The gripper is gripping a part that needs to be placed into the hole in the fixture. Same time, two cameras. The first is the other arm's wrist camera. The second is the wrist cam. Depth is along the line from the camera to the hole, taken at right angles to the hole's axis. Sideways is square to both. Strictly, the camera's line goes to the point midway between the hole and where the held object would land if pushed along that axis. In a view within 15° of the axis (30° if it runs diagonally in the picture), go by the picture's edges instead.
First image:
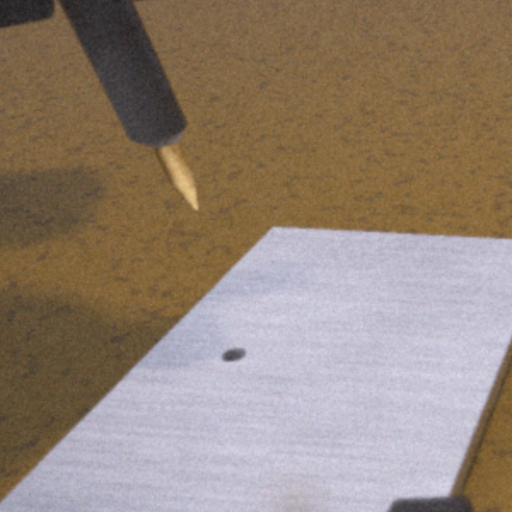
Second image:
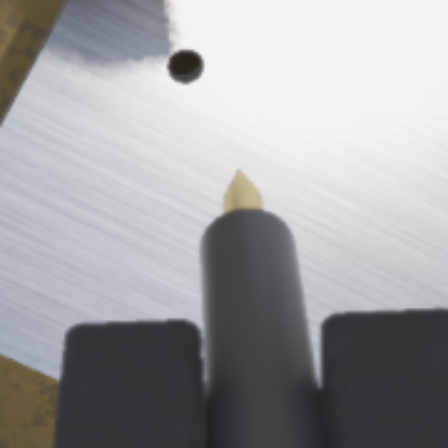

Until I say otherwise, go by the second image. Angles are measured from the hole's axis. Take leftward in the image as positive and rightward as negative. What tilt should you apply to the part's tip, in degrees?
7°
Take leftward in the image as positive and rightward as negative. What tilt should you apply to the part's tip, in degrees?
7°
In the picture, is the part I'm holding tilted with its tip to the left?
No
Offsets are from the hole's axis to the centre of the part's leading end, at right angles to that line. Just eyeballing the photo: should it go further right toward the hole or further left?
It should go further left.
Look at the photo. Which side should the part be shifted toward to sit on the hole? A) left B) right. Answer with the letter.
A
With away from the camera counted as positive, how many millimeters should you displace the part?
-2 mm
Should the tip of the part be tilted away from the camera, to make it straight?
Yes
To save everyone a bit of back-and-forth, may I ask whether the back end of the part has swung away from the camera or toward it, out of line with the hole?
Away
